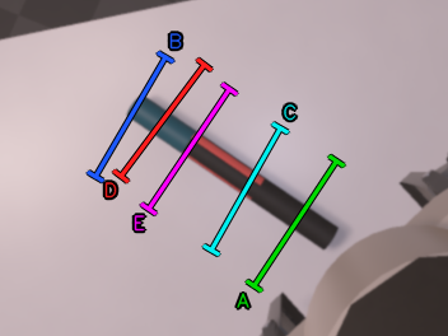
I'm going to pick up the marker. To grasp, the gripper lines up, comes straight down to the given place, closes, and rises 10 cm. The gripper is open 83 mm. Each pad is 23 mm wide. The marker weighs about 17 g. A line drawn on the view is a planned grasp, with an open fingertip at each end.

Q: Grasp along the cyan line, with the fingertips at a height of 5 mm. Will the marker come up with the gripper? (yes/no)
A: yes
